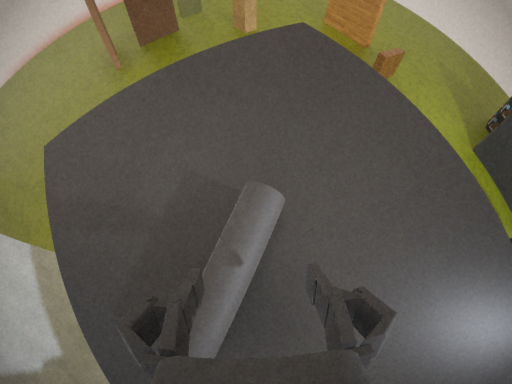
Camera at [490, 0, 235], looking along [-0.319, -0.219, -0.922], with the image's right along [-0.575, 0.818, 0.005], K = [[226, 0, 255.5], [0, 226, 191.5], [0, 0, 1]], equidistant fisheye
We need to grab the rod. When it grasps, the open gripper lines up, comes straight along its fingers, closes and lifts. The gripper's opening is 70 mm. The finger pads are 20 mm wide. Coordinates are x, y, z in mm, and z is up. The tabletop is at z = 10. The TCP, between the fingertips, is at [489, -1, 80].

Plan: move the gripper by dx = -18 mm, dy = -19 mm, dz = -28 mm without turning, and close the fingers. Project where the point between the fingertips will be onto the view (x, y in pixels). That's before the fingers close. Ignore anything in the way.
[248, 248]

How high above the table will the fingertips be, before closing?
42 mm

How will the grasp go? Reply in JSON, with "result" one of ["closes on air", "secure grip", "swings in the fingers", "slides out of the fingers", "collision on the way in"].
{"result": "slides out of the fingers"}

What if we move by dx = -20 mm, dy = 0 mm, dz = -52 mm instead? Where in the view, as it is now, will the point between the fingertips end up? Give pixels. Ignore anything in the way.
[267, 262]

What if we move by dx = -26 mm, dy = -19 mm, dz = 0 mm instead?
[254, 233]

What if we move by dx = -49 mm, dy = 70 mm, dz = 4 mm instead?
[373, 271]

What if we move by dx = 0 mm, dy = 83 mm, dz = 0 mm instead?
[351, 338]

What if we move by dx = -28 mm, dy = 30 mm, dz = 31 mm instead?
[328, 266]

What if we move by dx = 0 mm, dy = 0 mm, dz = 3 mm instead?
[254, 279]

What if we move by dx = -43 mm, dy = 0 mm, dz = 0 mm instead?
[289, 228]
